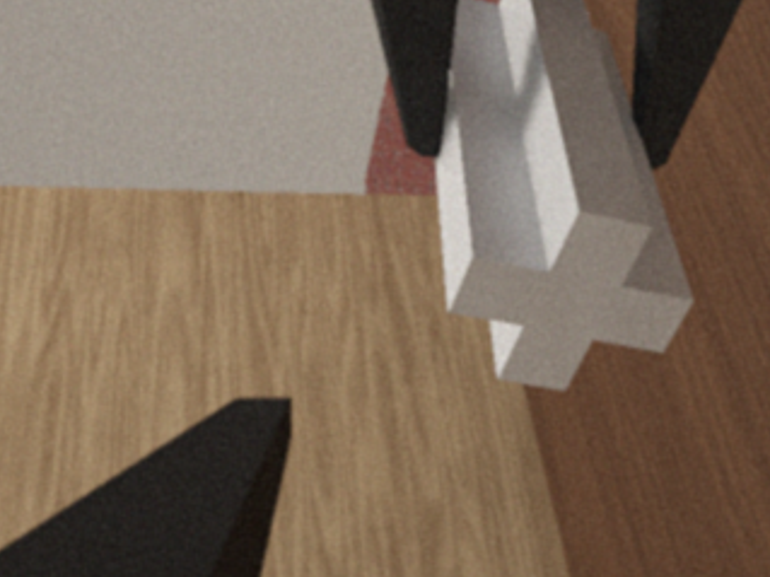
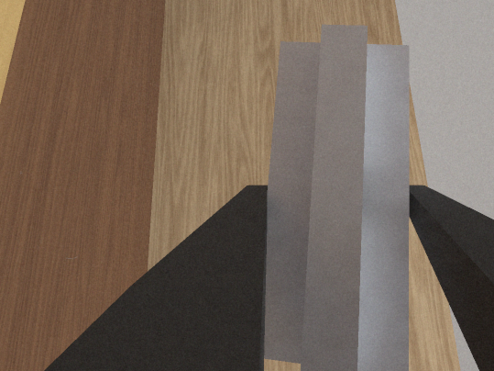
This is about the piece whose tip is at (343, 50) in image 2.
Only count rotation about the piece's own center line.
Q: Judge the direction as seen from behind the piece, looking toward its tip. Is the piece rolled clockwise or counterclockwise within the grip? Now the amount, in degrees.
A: counterclockwise, 7.4 deg
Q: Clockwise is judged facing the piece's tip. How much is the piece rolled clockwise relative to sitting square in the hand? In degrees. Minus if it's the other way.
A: 7.4
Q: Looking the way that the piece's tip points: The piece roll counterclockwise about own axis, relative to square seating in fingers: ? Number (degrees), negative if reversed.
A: 7.4
